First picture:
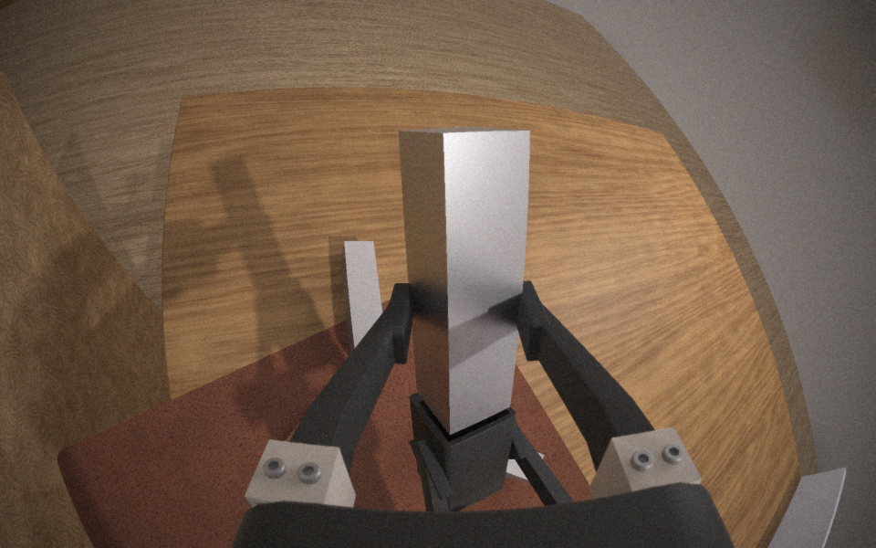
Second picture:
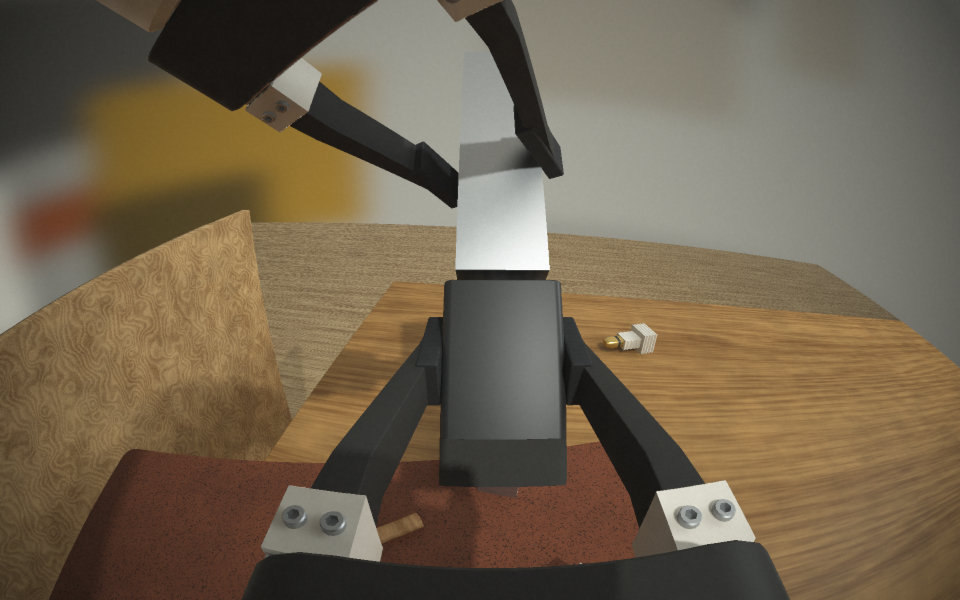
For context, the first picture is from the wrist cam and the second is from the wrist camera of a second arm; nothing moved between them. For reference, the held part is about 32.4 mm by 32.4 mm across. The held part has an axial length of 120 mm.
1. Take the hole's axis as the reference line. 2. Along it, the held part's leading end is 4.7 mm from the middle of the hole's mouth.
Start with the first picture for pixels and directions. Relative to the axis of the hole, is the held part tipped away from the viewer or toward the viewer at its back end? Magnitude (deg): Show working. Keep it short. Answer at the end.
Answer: If it were straight, the held part would be seen about 45° from end-on
It's seen about 45° from end-on
Its back end leans 45 - 45 = 0°
Answer: 0 degrees
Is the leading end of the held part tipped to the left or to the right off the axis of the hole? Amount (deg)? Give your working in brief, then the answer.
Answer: Leading end at (462, 399)
50 mm back along its center line: (463, 310)
If it were straight, that would be at (463, 310)
The difference has a component of 0.2 px to the left
At about 2.49 px/mm, that's 0.2 / 2.49 = 0.1 mm
Its back end leans asin(0.1 / 50) = 0° that way
Answer: 0 degrees
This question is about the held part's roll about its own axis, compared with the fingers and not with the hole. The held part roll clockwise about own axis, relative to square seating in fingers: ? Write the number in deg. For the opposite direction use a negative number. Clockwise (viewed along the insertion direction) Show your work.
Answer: Across its leading end, its midline runs from (432, 412) to (490, 387)
Square in the fingers, that would run from (428, 400) to (496, 398)
So it's rolled about 30° anticlockwise
Answer: -30
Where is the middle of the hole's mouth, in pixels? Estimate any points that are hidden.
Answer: (461, 405)
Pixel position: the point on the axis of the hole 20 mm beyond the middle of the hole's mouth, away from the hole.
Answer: (462, 375)
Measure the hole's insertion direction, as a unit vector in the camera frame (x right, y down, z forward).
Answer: [0.03, 0.91, 0.42]
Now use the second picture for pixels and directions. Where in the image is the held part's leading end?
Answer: (501, 286)
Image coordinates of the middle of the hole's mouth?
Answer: (501, 298)
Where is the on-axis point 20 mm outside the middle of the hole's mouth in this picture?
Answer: (500, 250)
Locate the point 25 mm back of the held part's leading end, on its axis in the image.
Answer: (500, 228)
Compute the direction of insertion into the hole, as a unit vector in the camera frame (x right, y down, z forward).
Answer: [-0.01, 0.95, -0.32]
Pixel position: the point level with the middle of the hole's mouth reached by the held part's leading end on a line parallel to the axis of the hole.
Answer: (501, 297)
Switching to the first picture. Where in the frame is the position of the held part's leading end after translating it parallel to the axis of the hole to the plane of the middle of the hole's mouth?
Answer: (462, 406)
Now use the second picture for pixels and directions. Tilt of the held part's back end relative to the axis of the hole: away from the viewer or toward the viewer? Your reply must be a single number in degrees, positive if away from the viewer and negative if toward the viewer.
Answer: 0
